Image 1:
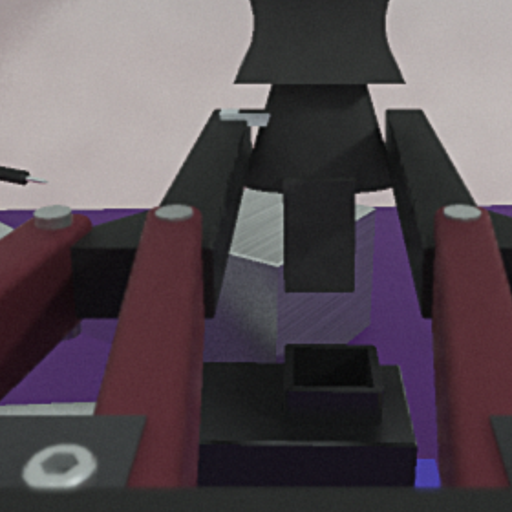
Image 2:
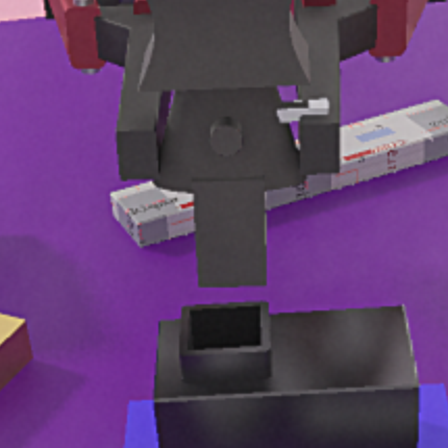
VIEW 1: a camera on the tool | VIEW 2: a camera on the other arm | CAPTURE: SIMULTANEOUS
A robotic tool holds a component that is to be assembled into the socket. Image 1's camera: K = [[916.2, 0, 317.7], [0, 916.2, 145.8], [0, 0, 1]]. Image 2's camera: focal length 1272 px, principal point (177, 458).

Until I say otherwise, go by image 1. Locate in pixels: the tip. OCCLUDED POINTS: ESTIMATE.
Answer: (319, 278)

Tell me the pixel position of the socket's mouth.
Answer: (332, 366)

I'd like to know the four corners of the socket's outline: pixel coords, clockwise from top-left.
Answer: (293, 347), (367, 348), (373, 387), (293, 386)

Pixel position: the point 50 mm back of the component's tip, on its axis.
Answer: (319, 23)

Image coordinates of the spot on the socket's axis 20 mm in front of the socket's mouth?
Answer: (335, 271)

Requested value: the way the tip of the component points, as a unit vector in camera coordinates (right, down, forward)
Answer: [0.00, 0.96, 0.29]

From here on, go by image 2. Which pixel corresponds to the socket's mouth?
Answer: (224, 327)

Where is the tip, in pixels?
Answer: (233, 270)

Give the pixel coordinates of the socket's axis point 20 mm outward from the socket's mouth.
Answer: (217, 243)

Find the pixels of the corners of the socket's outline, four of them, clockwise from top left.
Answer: (189, 309), (260, 305), (261, 346), (187, 350)

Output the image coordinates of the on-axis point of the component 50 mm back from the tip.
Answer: (222, 17)

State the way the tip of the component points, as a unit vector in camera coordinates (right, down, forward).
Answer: [0.06, 0.78, 0.62]

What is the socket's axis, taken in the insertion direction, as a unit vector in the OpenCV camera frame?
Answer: [0.09, 0.77, 0.64]

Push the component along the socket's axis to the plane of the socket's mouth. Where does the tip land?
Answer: (238, 339)

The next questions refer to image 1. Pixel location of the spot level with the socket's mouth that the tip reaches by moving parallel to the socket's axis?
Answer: (316, 354)

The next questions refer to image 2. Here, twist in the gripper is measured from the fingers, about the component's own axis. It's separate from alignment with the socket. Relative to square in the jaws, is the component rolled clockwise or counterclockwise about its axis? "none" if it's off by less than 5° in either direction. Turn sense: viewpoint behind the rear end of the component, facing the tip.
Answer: none

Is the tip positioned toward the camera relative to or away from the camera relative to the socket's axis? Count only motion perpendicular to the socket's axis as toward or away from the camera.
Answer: Toward

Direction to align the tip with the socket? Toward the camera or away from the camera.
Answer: Away

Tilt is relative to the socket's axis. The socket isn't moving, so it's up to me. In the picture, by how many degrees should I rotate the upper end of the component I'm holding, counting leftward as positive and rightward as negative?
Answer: 2°

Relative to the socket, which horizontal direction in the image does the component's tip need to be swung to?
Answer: Right

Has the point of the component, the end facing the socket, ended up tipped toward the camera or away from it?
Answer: Toward the camera

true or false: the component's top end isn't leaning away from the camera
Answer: false

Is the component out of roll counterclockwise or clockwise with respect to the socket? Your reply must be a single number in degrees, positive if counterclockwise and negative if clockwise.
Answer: -1
